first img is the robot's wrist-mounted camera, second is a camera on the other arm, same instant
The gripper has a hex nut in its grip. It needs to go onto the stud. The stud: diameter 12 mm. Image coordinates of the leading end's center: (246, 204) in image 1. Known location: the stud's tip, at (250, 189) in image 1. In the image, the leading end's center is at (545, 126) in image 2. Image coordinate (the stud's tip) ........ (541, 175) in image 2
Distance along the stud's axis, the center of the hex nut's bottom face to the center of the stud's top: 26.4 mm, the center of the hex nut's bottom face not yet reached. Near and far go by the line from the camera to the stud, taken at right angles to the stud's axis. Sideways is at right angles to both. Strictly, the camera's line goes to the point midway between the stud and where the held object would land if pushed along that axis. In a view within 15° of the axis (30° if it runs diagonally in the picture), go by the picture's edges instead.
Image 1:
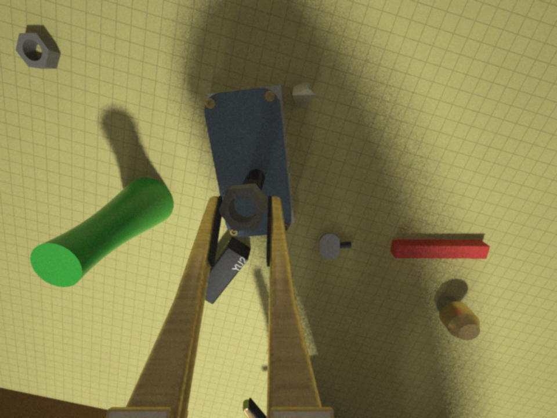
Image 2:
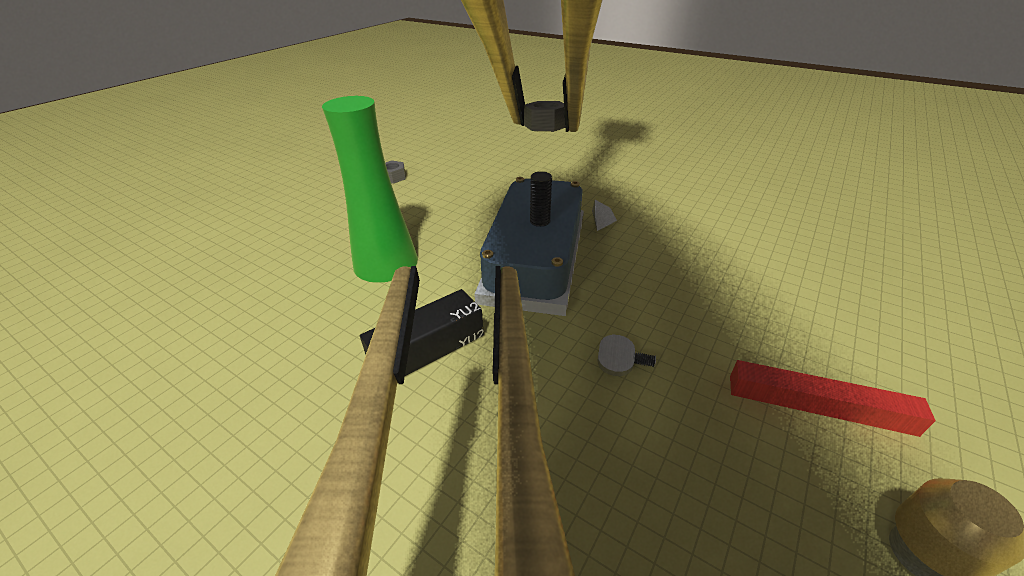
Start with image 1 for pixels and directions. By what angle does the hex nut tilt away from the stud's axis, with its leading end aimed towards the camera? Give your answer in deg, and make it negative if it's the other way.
-4.2

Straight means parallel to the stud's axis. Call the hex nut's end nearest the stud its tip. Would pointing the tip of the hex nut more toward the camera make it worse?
No

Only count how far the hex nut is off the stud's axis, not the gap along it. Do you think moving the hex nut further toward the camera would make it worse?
Yes

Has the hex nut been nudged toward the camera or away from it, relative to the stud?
Toward it

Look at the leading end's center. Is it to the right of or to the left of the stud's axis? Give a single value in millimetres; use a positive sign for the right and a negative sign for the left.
1.0
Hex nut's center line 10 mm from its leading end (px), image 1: (242, 209)
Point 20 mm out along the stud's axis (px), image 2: (542, 139)
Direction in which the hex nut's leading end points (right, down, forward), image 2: [0.03, 0.84, 0.55]
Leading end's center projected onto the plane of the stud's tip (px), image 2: (544, 175)
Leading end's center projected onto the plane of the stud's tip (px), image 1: (253, 188)
